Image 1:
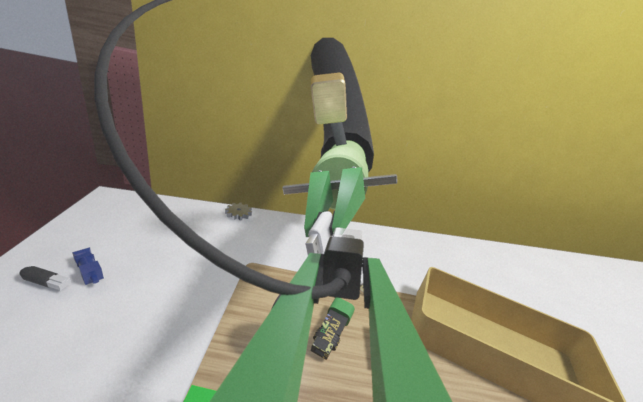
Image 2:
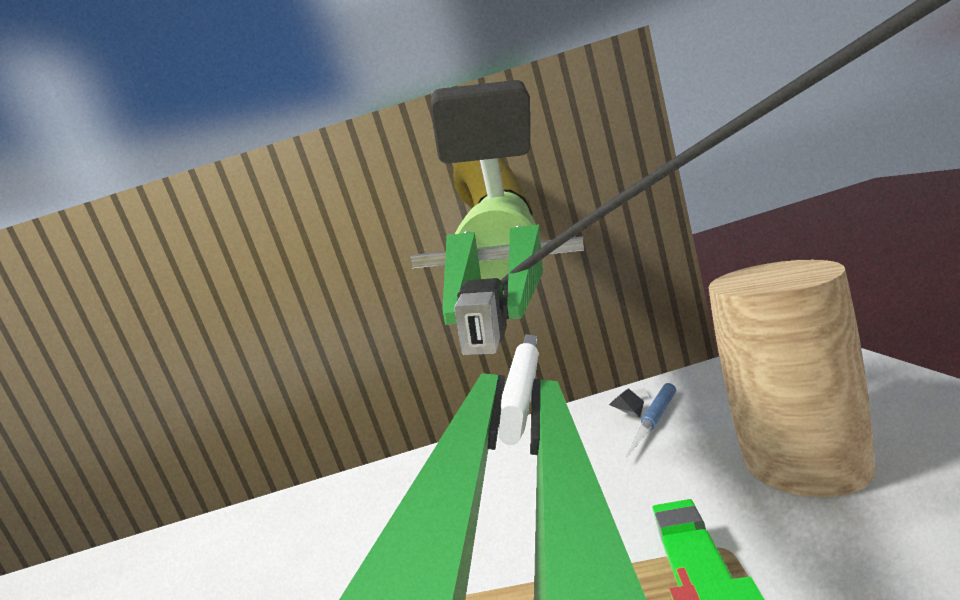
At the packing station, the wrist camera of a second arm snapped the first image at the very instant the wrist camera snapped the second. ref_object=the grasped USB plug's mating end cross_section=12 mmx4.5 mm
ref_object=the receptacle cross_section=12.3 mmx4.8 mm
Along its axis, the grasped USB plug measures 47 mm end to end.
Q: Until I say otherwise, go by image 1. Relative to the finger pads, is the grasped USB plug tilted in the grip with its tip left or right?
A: left

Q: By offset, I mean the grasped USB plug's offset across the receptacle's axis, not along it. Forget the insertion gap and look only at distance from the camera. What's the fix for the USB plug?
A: Move it toward the camera.

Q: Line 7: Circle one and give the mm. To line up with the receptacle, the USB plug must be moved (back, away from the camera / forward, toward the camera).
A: Forward, toward the camera, 12 mm
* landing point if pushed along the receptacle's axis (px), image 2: (529, 345)
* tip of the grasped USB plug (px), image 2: (529, 348)
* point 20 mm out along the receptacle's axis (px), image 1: (350, 230)
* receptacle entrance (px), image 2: (475, 330)
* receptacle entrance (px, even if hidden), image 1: (347, 246)
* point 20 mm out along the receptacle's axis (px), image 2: (465, 354)
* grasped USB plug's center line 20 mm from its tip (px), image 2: (522, 376)
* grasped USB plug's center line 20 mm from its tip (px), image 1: (319, 237)

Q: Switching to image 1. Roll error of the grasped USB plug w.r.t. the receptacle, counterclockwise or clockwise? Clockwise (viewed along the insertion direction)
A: clockwise
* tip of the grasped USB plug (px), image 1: (310, 252)
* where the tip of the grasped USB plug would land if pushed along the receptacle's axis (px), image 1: (309, 255)
